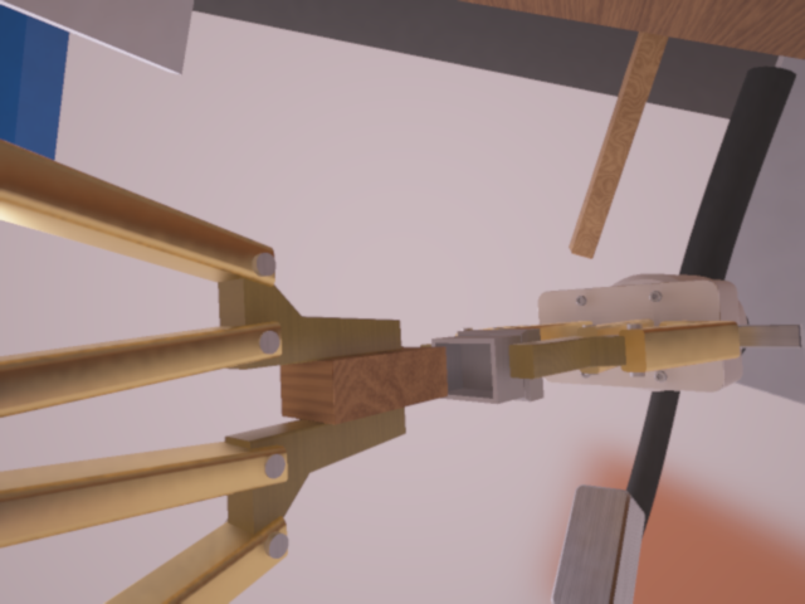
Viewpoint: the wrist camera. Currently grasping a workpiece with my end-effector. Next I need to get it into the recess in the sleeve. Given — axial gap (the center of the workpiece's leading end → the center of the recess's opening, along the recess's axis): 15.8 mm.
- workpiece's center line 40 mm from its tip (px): (308, 389)
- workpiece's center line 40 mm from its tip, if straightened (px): (301, 389)
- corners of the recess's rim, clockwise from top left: (434, 343), (490, 343), (493, 398), (437, 393)
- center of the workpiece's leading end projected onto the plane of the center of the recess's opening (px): (455, 364)
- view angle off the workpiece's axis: 39°
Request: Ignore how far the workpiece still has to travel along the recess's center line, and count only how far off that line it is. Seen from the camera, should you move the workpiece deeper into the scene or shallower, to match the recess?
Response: Shallower
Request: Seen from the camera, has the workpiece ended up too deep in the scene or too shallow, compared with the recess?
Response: Too deep
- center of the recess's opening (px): (462, 369)
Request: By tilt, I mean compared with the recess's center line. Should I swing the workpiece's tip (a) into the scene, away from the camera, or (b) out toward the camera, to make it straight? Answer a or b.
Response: b
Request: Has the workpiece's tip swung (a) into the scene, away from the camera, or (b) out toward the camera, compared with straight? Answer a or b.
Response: a
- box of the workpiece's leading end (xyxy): [394, 346, 448, 396]
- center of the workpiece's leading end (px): (420, 370)
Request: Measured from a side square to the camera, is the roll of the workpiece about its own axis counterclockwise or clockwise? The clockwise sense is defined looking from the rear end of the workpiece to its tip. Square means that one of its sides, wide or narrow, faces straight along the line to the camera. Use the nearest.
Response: clockwise
